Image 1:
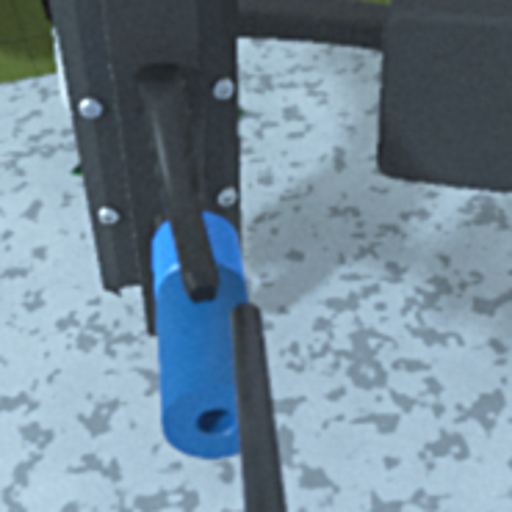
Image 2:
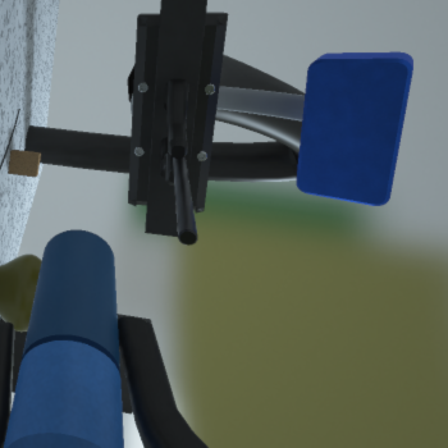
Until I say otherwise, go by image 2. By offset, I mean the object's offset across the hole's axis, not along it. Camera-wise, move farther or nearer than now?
Farther
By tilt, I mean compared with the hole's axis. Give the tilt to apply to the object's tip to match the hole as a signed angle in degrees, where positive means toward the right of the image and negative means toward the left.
+7°
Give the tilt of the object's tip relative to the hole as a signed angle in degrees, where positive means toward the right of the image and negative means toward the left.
-7°
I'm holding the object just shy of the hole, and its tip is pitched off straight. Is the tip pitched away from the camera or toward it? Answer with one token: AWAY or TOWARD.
TOWARD
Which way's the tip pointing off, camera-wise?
Toward the camera.
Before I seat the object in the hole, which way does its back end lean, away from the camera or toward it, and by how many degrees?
Away from the camera, by 4 degrees.
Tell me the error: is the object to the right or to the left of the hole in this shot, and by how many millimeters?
To the right, 28.2 millimeters
